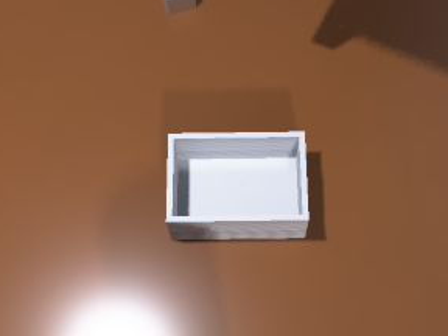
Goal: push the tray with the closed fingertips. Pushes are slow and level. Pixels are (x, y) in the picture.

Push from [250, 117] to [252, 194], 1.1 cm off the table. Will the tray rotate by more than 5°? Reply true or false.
true

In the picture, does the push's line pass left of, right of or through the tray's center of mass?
Right of it

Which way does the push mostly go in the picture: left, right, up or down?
down
